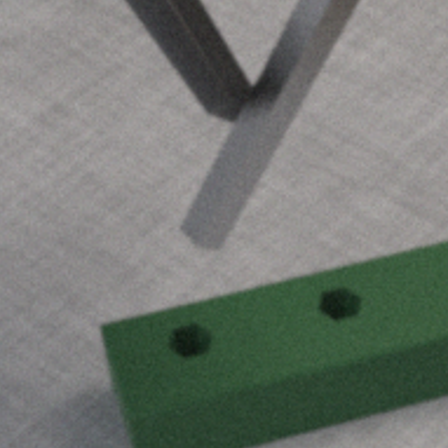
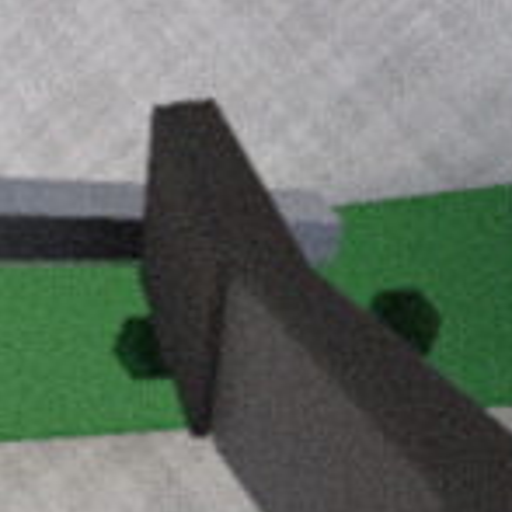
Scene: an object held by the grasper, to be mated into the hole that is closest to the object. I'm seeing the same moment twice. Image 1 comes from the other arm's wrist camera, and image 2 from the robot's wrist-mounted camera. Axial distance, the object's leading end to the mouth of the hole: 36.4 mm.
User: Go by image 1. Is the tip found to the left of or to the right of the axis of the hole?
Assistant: right
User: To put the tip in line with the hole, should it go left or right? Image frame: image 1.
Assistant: left
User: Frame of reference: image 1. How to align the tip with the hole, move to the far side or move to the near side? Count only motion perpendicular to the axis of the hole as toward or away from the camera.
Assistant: far side
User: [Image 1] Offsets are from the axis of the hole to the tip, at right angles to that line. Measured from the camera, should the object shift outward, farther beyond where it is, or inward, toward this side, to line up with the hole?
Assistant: Outward
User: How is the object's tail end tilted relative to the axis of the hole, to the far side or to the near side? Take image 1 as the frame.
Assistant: far side
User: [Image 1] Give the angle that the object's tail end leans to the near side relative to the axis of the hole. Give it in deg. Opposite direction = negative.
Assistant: -6.0
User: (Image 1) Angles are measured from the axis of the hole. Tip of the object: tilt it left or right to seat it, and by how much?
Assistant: Right by 29.2°
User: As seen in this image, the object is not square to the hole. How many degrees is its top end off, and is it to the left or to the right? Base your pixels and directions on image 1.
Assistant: 29.2 degrees, to the right
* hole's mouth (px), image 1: (190, 340)
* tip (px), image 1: (201, 235)
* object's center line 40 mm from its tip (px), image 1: (304, 44)
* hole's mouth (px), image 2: (401, 323)
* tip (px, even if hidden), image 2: (311, 229)
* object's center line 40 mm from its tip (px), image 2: (31, 223)
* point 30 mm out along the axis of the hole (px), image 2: (358, 313)
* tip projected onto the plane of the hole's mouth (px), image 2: (369, 253)
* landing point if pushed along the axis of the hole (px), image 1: (214, 369)
